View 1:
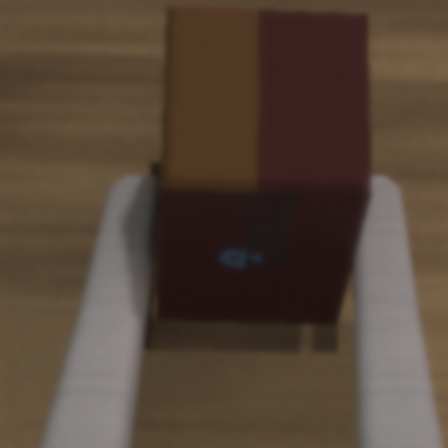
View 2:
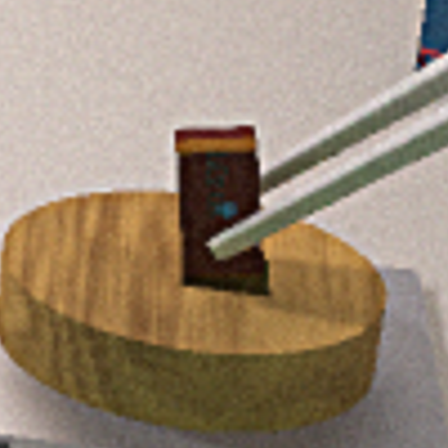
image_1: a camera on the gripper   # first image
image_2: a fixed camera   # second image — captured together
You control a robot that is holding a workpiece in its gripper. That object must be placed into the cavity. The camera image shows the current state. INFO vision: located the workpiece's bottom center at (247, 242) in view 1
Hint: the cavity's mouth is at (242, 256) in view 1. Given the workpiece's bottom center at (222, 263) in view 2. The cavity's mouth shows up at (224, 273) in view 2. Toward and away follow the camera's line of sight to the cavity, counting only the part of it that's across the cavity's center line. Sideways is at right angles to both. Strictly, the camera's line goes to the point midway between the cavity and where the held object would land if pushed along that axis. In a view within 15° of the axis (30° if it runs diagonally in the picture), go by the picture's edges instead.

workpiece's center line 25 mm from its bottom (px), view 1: (265, 107)
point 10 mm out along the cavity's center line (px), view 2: (230, 229)
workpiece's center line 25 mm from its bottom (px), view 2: (216, 147)
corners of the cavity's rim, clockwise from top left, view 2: (181, 250), (268, 260), (270, 297), (180, 285)
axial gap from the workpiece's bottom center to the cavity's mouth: 1.9 mm
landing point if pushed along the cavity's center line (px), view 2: (221, 271)
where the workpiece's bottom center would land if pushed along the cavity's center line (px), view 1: (248, 248)
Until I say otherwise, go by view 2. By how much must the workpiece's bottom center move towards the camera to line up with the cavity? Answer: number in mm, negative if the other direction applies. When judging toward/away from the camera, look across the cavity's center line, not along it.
0.4
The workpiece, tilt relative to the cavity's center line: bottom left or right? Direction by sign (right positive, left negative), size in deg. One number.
9
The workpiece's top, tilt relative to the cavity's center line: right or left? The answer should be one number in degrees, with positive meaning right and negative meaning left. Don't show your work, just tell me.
-9
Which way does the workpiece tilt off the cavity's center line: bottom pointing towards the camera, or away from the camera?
towards
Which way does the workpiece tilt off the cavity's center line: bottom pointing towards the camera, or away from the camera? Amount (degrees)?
towards, 4°
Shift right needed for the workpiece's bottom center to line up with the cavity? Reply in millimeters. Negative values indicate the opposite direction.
0.8
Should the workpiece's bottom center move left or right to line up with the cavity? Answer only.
right
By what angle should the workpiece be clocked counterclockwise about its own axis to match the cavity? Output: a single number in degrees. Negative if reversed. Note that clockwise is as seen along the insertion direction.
-1
